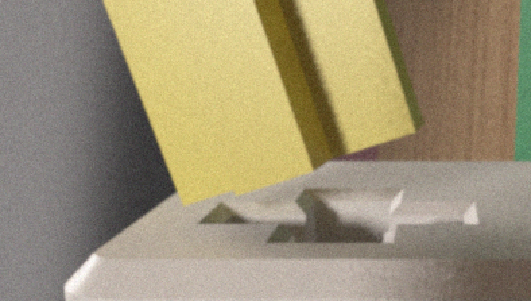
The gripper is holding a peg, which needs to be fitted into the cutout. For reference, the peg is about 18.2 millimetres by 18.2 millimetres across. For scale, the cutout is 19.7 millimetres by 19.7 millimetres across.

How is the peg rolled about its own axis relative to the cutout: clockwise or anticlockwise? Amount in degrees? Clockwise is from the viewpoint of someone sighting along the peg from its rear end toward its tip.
Clockwise, 6°
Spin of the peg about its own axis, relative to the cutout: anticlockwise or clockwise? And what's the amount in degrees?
Clockwise, 6°
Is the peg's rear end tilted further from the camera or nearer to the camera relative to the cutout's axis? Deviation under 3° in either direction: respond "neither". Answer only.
Further
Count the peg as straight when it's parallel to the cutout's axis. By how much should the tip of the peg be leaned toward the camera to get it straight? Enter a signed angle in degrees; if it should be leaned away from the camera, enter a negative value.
-5°
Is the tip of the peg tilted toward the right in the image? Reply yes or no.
yes
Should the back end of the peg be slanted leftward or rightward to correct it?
It should be slanted rightward.
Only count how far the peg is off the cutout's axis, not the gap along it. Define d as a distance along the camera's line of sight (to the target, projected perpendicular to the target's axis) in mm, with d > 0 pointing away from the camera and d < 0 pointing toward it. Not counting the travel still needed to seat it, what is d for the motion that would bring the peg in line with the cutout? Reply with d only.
4.8
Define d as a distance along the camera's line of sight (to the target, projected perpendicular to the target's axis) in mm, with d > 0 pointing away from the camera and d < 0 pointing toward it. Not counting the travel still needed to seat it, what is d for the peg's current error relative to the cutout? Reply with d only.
-4.8
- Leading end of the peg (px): (305, 164)
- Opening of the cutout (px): (343, 212)
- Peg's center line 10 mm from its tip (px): (258, 32)
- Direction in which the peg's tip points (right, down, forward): [0.31, 0.92, 0.25]
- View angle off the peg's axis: 86°
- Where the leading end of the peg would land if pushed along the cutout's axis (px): (308, 225)
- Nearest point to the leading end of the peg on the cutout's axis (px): (341, 154)
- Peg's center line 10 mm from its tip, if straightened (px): (300, 25)
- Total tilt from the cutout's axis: 18°
